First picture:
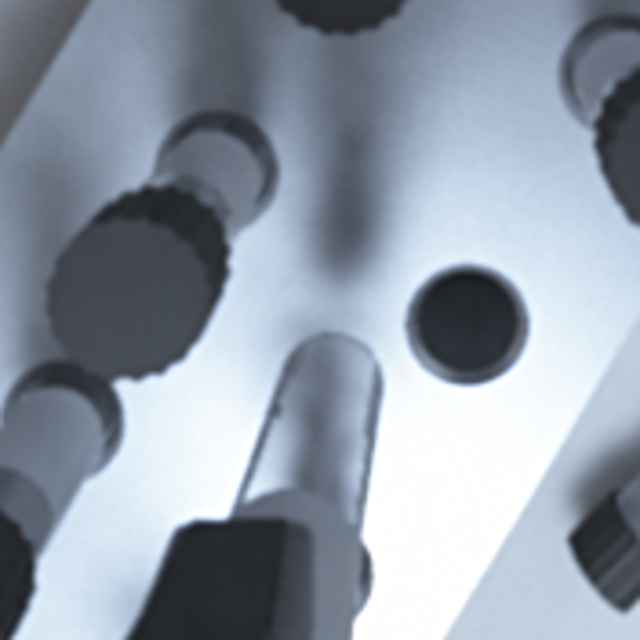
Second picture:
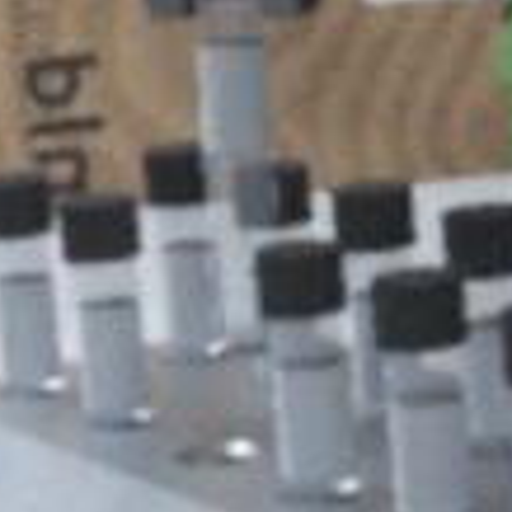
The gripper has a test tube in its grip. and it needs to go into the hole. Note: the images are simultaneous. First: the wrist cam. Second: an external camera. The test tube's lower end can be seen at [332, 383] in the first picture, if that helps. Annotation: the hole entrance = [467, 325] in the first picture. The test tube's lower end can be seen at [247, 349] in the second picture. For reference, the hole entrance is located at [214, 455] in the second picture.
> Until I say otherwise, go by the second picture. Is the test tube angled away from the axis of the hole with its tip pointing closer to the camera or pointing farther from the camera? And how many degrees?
1 degree farther

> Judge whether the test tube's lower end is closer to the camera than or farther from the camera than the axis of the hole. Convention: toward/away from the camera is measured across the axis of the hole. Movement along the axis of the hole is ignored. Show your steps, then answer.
The second picture: tip at [247, 349], hole at [214, 455]
The first picture: tip at [332, 383], hole at [467, 325]
Let g be the gap along the axis, d the offset away from the second picture's camera, and s the offset to the right in the second picture
s ≈ 7.1 mm
In the second picture it looks 17.2 mm out along the axis: 0.97 g + 0.25 d = 17.2
In the first picture it looks -14.5 mm across the axis (right is positive): -0.88 d - 0.47 s = -14.5
Solving: g = 14.5 mm, d = 12.7 mm
Answer: Farther

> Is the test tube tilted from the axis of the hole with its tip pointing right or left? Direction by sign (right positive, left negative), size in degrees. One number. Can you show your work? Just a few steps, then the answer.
Tip at [247, 349]
50 mm back along its center line: [234, 57]
If it were straight, that would be at [219, 57]
The difference has a component of 15.2 px right
At about 6.01 px/mm, that's 15.2 / 6.01 = 2.5 mm
Its rear end leans asin(2.5 / 50) = 3° that way, so its tip points left
Answer: -3

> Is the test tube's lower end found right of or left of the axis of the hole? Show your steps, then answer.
Tip at [247, 349], hole at [214, 455]
Gap along the axis ≈ 14.5 mm
Pushed straight in, it lands at [255, 432]
Its miss has a component of 42.3 px right
Scale that way ≈ 5.94 px/mm
Offset = 42.3 / 5.94 = 7.1 mm
Answer: Right

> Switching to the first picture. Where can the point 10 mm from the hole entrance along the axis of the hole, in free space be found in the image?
[469, 362]

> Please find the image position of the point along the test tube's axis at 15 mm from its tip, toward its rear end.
[316, 447]

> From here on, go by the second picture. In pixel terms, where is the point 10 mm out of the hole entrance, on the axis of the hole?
[208, 396]

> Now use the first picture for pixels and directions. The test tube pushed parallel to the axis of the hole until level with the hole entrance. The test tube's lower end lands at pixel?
[343, 328]

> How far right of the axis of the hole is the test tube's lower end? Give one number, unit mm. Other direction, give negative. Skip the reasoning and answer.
-14.5

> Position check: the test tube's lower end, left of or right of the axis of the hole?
Left

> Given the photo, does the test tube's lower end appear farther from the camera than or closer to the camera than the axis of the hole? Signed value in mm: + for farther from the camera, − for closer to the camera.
1.5
